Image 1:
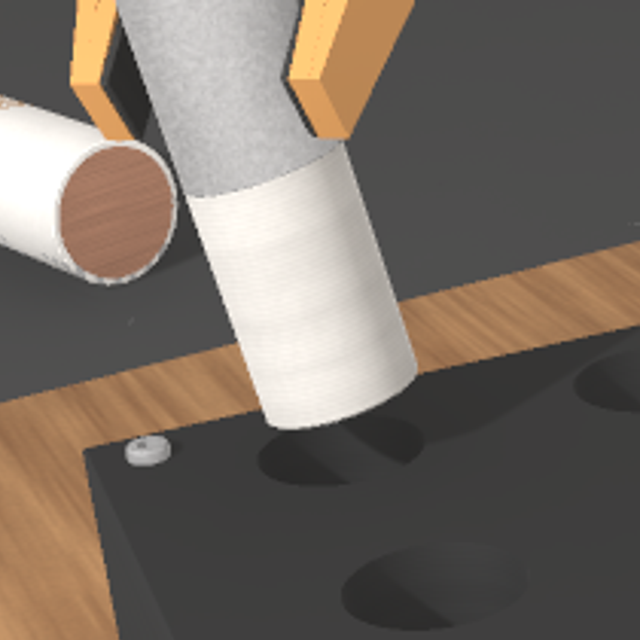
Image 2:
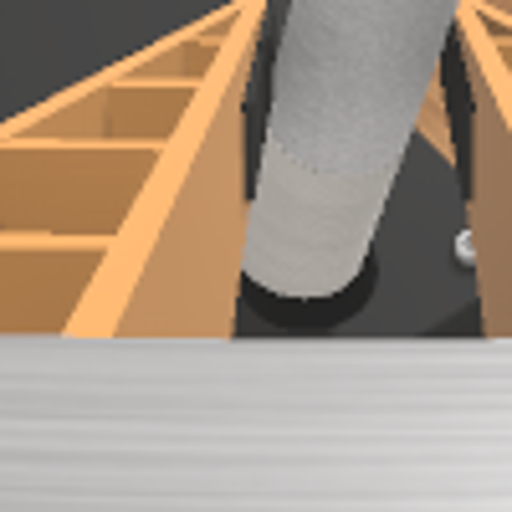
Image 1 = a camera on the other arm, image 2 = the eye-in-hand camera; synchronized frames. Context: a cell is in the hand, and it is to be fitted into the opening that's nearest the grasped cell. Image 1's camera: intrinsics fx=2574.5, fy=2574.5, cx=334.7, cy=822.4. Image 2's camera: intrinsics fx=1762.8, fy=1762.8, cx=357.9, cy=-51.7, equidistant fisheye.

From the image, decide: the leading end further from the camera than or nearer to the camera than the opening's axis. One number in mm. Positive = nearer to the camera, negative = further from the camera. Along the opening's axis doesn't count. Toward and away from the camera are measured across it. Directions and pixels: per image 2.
0

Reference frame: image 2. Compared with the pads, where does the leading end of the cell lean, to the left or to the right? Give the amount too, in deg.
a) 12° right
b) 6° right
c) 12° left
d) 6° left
c

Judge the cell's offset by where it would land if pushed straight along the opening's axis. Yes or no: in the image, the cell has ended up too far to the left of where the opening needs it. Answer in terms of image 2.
Yes
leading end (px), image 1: (343, 396)
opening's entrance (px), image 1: (341, 449)
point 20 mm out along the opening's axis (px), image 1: (311, 237)
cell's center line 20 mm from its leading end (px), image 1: (269, 184)
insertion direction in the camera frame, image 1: [0.13, 0.84, 0.52]
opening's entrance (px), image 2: (307, 271)
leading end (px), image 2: (296, 243)
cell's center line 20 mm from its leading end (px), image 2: (333, 128)
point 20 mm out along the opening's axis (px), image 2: (302, 158)
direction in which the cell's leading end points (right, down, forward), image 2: [-0.21, 0.69, 0.70]
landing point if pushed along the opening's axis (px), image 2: (298, 270)
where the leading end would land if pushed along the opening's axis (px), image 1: (350, 450)

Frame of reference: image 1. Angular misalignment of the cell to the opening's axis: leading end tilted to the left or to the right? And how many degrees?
11° right

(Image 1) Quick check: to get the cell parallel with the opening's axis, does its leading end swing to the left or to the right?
left
